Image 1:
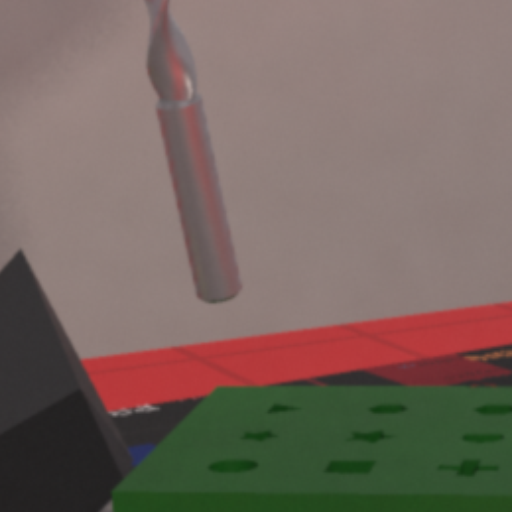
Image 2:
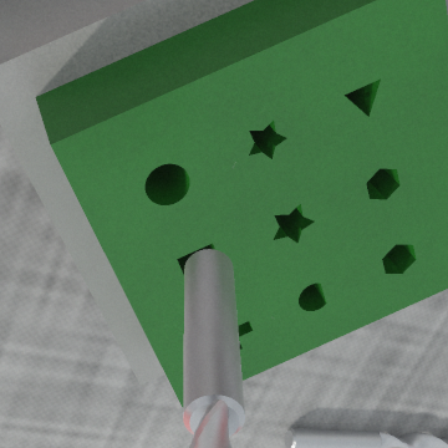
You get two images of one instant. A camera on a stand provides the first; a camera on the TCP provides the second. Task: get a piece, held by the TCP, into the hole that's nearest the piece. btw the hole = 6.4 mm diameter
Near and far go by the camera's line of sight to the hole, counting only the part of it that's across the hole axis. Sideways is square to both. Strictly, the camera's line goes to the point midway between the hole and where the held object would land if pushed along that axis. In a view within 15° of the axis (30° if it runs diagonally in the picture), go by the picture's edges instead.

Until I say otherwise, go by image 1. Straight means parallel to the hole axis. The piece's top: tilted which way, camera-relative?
Toward the camera.

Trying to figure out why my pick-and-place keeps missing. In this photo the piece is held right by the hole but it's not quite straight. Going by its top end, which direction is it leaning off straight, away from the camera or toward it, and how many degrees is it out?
Toward the camera, 12.2°

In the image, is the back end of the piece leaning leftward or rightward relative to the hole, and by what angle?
Leftward, 8.6°

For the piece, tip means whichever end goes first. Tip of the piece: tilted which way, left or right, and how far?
8.6° to the right

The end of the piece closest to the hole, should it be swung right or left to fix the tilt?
It should be swung left.
